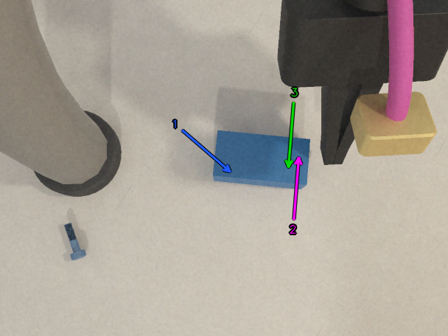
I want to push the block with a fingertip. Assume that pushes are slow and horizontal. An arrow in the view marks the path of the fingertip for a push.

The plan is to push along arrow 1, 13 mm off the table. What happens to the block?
It slides, and turns counterclockwise by about 10° (seen from above).
